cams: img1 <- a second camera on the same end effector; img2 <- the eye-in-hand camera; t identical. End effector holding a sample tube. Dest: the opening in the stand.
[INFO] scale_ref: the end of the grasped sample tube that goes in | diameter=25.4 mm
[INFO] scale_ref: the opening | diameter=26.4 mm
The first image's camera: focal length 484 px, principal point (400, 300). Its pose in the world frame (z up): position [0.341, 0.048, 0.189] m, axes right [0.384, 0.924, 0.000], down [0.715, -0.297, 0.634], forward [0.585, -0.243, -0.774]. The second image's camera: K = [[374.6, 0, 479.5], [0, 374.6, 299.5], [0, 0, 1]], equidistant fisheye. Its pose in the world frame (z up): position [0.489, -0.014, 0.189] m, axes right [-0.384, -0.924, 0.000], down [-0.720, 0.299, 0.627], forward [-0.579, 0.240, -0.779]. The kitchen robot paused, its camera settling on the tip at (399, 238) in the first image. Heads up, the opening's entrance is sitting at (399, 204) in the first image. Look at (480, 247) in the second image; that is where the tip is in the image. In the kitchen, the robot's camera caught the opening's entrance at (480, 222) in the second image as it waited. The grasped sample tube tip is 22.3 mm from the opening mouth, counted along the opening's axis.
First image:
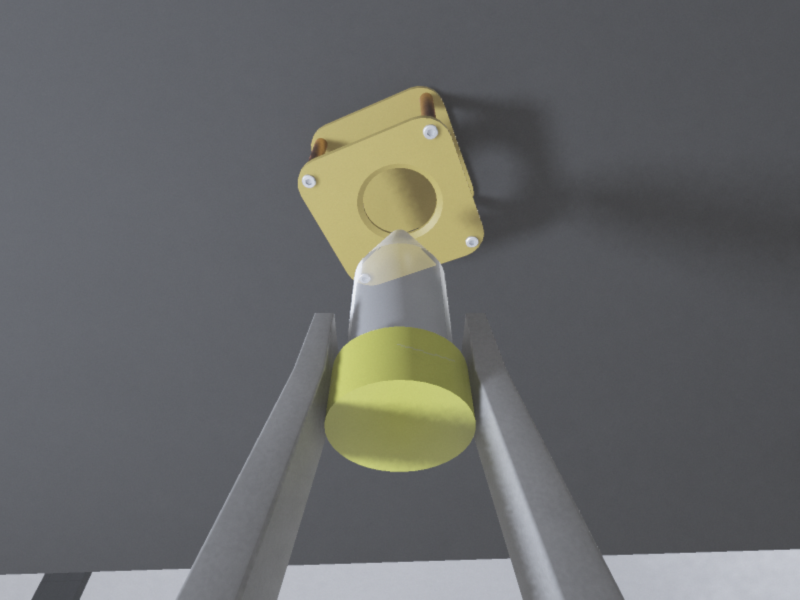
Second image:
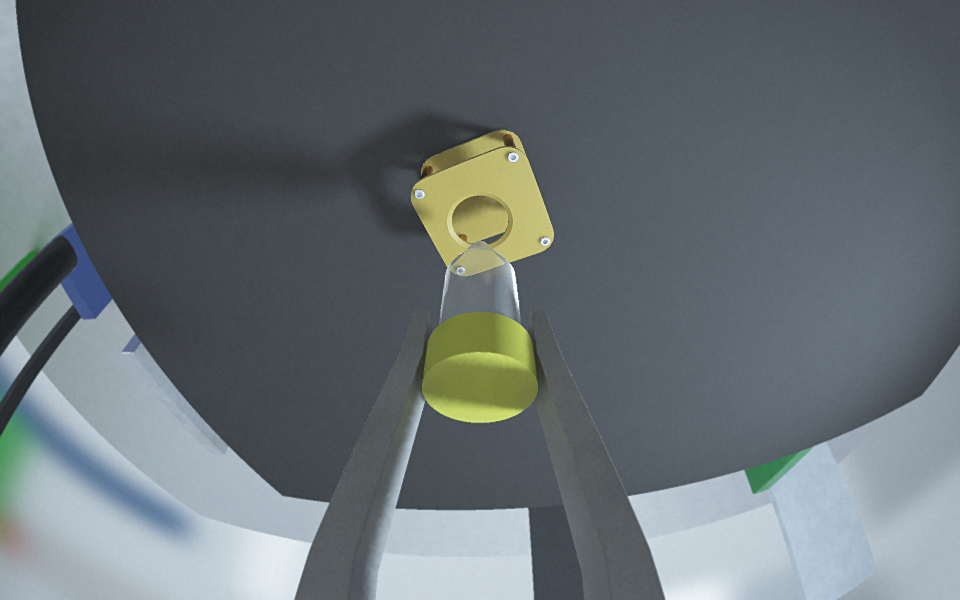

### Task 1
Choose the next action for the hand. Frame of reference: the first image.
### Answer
It's lined up and straight, so push it straight in.
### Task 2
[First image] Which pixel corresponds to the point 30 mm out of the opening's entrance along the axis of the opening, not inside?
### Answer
(399, 251)
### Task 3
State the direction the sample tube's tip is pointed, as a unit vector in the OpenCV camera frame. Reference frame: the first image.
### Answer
[0.00, -0.63, 0.77]
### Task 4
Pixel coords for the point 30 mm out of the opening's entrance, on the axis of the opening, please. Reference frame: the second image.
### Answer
(480, 257)
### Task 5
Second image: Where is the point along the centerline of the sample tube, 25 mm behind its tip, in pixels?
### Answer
(480, 283)
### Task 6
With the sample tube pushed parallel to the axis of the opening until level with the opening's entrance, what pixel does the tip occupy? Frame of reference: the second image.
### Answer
(480, 222)
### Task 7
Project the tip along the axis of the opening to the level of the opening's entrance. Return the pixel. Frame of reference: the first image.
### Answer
(399, 204)
